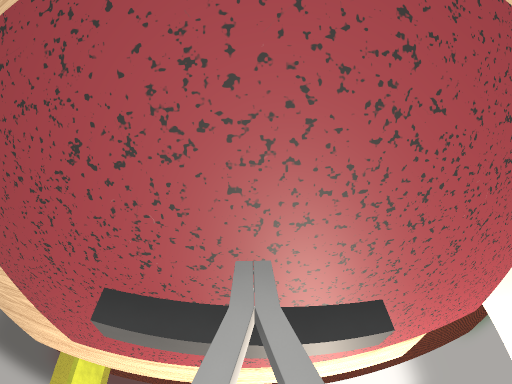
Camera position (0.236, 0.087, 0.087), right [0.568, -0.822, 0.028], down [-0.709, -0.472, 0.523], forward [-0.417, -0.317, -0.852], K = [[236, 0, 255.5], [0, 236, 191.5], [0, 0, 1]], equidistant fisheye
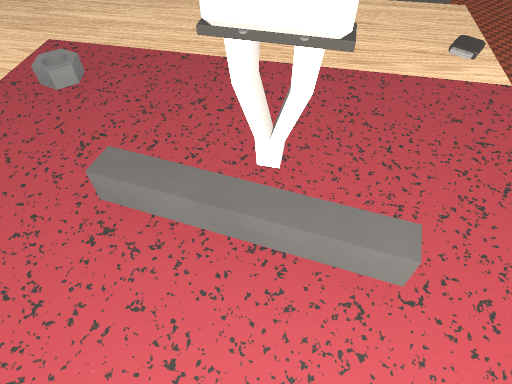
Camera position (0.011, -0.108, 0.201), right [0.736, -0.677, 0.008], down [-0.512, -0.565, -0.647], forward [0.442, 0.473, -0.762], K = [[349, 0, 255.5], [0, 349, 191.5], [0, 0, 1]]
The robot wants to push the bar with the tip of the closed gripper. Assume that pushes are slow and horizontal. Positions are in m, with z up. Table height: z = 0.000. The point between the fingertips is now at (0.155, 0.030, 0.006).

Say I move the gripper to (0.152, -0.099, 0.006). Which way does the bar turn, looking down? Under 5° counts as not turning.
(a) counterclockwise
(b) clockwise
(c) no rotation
b

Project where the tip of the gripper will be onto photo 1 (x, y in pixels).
(377, 315)

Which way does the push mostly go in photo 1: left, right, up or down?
right

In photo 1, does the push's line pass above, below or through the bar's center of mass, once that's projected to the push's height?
Above it
